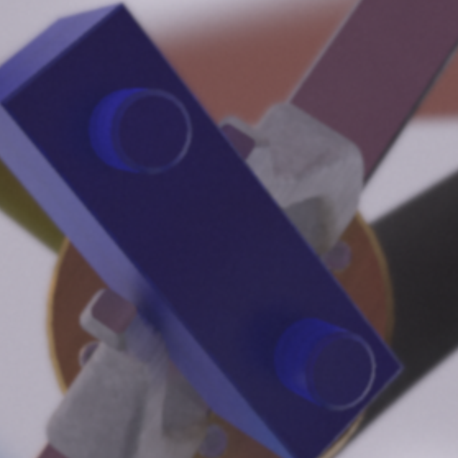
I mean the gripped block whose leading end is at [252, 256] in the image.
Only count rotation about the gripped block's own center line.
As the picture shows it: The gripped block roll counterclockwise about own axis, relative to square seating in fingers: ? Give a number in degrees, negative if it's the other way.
-12.6

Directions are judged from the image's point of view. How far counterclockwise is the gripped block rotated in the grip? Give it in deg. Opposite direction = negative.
-12.6

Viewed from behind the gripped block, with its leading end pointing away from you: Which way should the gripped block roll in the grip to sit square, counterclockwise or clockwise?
clockwise

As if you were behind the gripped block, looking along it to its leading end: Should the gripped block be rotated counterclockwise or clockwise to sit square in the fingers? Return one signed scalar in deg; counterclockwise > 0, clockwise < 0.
-12.6
